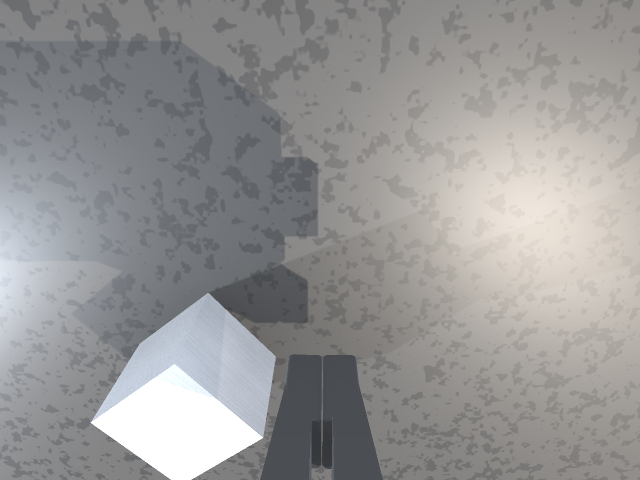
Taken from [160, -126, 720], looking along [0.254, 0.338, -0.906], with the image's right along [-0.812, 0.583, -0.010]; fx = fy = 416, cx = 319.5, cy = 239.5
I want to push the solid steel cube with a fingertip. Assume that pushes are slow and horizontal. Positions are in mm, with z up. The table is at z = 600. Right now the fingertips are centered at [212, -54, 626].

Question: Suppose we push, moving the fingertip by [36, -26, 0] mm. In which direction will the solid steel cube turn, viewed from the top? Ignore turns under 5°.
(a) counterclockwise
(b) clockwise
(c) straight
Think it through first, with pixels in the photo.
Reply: The push goes from [322, 377] to [172, 376].
In the photo, it goes mostly left.
The center of mass is at [194, 385]. Projected to the push's height, it's at [187, 405].
The push's line passes above the center of mass.
Pushing left, above the center of mass, turns it counterclockwise.
Answer: a
